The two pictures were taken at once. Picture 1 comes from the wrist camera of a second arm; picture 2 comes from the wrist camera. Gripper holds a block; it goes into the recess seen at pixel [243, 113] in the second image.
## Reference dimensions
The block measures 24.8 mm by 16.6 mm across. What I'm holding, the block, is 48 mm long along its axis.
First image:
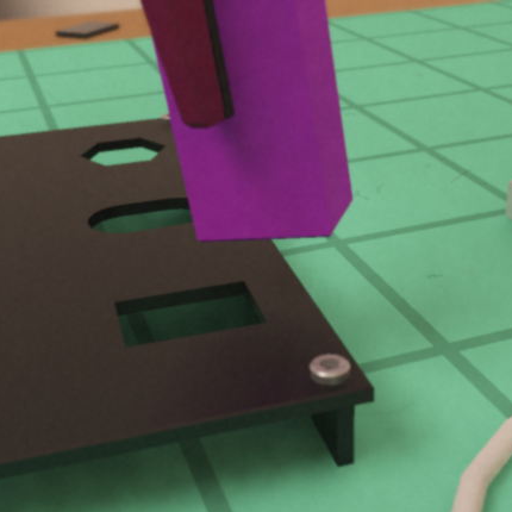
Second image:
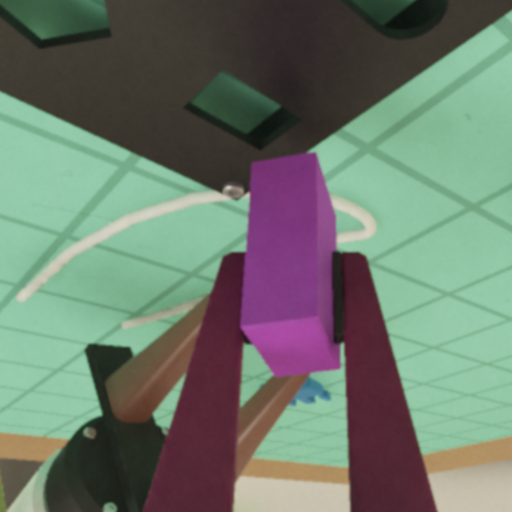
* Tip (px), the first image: (277, 223)
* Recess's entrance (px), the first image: (188, 311)
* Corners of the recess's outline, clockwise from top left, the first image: (114, 302), (244, 280), (267, 322), (125, 347)
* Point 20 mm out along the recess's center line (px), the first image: (178, 211)
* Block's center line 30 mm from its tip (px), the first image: (247, 56)
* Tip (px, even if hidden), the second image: (296, 188)
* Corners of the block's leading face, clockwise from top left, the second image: (255, 162), (314, 151), (333, 212), (280, 220)
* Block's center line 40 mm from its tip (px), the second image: (294, 318)
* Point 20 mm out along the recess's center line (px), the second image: (241, 178)
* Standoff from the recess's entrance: 15.0 mm
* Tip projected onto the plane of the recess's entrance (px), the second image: (295, 143)
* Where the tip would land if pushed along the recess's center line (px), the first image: (280, 295)
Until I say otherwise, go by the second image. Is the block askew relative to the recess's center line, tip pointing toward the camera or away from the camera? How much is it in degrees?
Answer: Away, 8 deg
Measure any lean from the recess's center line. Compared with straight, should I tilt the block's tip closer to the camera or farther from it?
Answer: Closer to the camera.
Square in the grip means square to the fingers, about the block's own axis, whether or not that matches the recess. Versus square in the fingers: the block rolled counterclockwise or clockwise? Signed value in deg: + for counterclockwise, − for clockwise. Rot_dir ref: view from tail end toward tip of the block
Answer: 13
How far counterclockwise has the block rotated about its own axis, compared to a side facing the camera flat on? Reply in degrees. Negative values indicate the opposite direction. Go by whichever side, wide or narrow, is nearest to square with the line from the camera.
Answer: 15
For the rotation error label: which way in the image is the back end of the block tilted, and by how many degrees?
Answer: Left, 2°
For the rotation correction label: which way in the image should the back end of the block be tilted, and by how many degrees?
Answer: Right, 2°
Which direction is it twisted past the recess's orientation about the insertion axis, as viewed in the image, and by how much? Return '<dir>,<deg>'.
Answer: clockwise,33
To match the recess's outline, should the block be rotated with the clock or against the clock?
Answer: against
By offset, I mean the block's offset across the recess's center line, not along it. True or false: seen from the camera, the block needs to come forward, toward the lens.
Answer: True
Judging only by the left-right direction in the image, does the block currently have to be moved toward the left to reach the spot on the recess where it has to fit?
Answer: Yes
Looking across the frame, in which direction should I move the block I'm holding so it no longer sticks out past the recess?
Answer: To the left.
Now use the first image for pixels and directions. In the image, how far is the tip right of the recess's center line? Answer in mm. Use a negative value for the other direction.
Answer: 17.3
